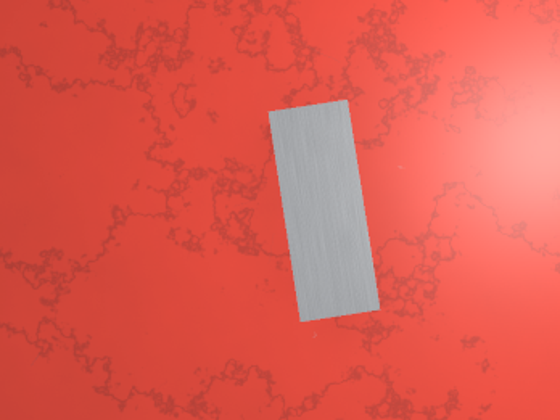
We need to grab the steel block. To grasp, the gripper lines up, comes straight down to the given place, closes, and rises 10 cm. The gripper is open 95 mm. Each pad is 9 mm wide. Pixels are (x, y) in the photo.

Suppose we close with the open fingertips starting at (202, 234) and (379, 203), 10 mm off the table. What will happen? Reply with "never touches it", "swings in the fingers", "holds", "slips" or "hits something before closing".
holds
